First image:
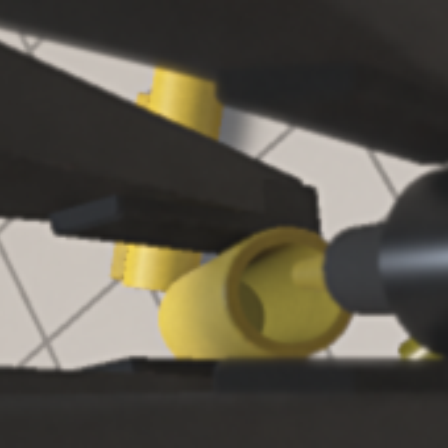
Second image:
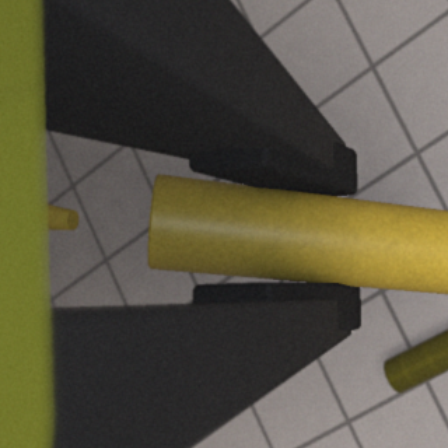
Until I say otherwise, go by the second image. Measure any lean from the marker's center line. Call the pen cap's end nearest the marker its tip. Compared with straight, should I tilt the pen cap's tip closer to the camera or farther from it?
Farther from the camera.
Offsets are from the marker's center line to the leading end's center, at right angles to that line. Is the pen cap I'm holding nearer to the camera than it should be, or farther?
It's farther than it should be.
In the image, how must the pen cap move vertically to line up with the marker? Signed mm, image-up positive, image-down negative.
-1.2 mm
